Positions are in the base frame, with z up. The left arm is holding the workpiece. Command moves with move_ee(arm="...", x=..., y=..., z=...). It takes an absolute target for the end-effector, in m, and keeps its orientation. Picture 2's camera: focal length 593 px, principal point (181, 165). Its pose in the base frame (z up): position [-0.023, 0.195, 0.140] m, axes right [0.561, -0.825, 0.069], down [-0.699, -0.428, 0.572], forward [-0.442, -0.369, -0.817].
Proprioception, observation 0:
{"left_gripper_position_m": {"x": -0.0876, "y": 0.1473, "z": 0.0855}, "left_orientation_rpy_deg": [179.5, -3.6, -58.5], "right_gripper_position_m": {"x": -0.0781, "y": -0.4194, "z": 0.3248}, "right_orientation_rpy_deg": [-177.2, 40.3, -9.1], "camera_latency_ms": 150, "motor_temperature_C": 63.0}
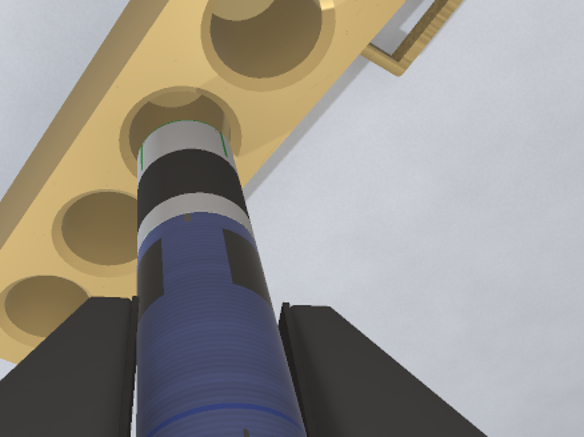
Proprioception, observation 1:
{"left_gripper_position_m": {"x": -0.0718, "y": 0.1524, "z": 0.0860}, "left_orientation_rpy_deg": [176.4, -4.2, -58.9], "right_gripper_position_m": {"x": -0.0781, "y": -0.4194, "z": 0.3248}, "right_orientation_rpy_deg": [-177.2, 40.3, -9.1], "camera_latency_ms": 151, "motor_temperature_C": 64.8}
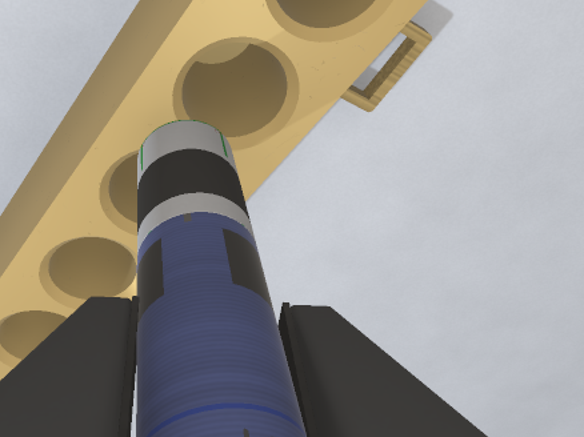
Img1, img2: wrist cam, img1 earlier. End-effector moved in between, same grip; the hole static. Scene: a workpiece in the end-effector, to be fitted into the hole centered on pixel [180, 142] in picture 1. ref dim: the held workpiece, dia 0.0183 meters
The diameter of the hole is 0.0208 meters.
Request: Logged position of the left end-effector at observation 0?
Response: {"x": -0.0876, "y": 0.1473, "z": 0.0855}
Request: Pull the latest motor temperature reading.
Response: 64.8 C
